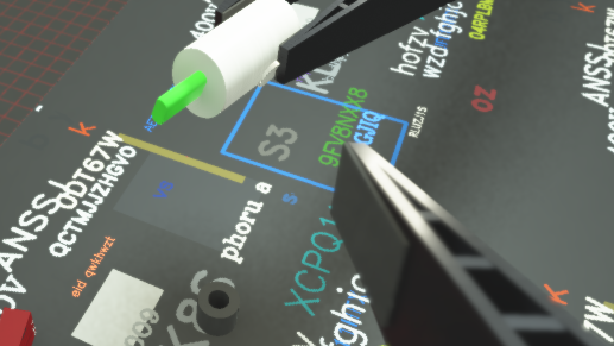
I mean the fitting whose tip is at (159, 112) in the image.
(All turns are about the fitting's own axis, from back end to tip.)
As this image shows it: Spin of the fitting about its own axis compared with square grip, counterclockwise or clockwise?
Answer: clockwise

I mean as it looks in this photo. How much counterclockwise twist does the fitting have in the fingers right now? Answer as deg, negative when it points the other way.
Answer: -19

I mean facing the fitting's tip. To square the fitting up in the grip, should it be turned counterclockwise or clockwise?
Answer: counterclockwise
